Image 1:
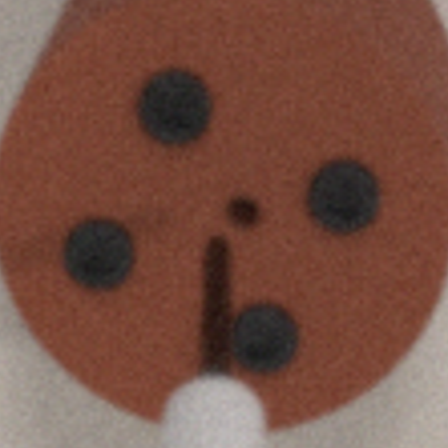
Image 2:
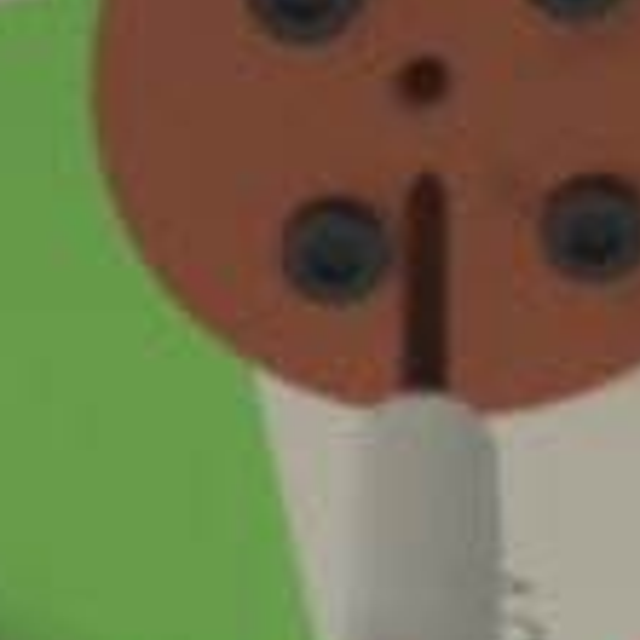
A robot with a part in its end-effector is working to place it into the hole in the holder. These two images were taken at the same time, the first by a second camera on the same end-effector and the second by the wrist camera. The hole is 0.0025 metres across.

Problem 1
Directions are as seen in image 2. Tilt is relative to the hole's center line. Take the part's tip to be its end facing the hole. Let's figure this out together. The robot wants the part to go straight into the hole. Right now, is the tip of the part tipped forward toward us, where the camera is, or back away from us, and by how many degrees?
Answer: Back away from us, 5 degrees.
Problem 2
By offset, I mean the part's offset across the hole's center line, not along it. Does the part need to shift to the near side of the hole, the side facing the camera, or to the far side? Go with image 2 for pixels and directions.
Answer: near
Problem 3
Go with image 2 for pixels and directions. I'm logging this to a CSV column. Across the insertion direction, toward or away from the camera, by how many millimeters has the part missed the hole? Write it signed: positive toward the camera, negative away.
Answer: -1.4
